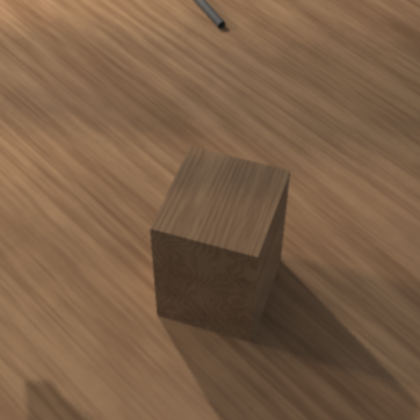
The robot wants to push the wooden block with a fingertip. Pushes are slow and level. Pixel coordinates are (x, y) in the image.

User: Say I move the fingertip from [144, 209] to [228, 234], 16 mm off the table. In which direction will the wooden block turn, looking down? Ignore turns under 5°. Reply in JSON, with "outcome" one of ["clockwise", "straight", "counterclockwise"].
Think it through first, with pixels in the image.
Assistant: In the image, it goes mostly right.
The center of mass is at [221, 245]. Projected to the push's height, it's at [220, 271].
The push's line passes above the center of mass.
Pushing right, above the center of mass, turns it clockwise.
Answer: {"outcome": "clockwise"}
